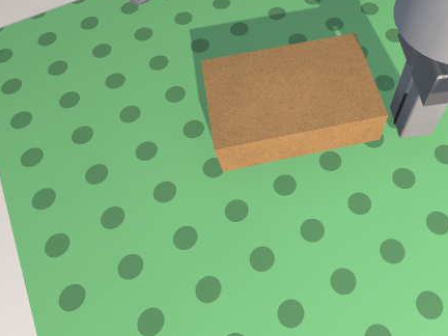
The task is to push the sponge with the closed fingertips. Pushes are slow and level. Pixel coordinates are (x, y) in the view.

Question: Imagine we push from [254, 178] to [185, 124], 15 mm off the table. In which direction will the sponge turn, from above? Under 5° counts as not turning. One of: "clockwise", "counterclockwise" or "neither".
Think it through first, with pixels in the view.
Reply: In the view, it goes mostly left.
The center of mass is at [291, 100].
The push's line passes below the center of mass.
Pushing left, below the center of mass, turns it clockwise.
Answer: clockwise
